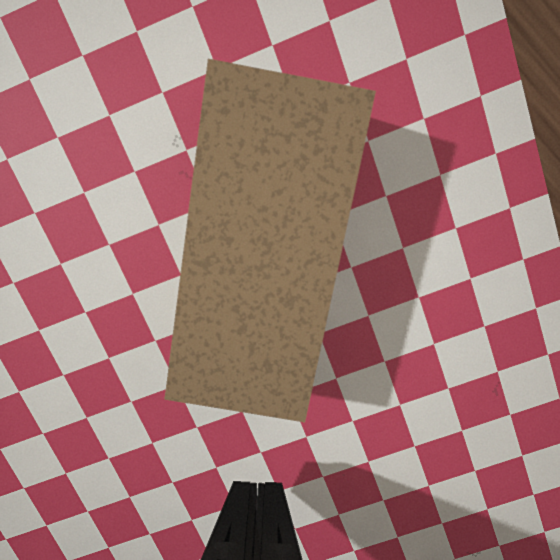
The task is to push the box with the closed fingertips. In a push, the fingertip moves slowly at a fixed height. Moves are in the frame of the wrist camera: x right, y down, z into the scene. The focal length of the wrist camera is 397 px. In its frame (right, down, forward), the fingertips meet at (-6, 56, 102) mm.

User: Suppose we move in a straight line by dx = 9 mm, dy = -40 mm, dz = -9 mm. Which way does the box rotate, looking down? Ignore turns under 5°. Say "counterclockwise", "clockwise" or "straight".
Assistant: counterclockwise

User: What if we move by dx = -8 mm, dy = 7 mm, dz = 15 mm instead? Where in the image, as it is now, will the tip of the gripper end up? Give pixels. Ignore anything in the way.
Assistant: (233, 490)
